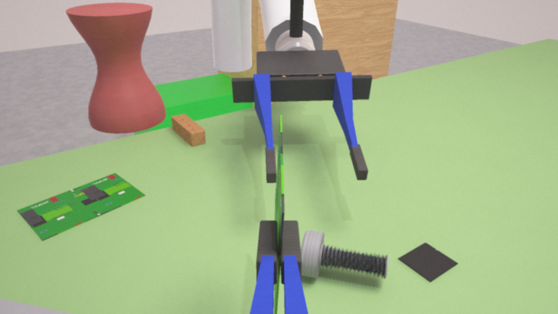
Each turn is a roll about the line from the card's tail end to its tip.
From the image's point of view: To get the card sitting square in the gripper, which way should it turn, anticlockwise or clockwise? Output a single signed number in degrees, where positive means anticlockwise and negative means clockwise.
3
